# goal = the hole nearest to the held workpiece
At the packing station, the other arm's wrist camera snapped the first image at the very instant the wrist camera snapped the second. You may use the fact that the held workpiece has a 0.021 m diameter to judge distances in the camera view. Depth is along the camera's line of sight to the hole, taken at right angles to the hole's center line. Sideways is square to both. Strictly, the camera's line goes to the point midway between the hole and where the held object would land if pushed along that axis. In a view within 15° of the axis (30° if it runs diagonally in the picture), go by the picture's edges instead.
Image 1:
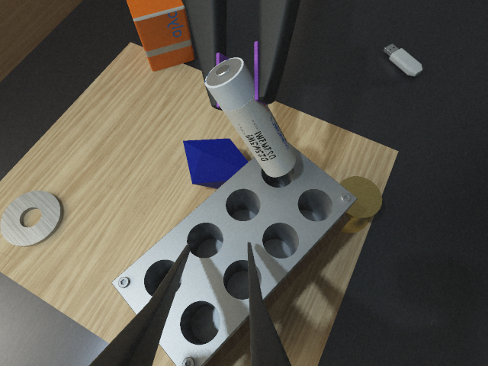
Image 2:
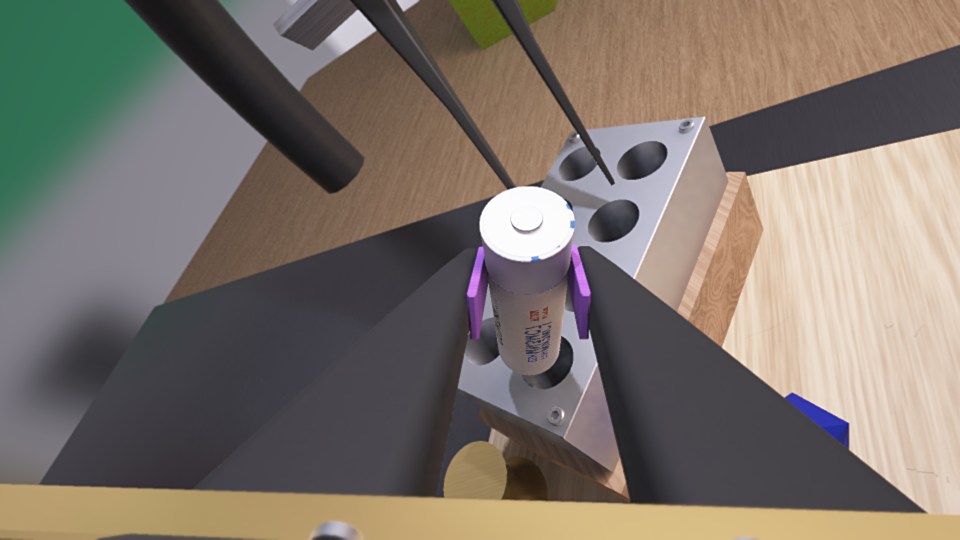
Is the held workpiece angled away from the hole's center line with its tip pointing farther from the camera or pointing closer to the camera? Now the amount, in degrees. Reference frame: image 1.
closer, 9°
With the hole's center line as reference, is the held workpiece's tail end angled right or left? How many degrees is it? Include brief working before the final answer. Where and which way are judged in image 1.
Tip at [279, 163]
50 mm back along its center line: [242, 103]
If it were straight, that would be at [289, 113]
The difference has a component of 49.1 px left
At about 2.03 px/mm, that's 49.1 / 2.03 = 24.2 mm
Its tail end leans asin(24.2 / 50) = 29° that way, so its tip points right
=> left, 29°
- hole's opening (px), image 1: [277, 172]
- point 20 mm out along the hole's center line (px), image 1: [280, 157]
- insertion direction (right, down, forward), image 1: [0.01, 0.42, 0.91]
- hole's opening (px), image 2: [546, 361]
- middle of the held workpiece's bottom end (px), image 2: [528, 346]
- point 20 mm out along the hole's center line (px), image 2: [517, 336]
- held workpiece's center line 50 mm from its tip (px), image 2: [527, 269]
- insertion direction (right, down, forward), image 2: [0.57, 0.54, 0.63]
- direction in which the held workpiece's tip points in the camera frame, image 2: [0.09, 0.53, 0.84]
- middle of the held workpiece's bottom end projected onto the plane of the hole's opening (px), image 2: [545, 361]
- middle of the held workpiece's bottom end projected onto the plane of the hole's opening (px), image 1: [278, 172]
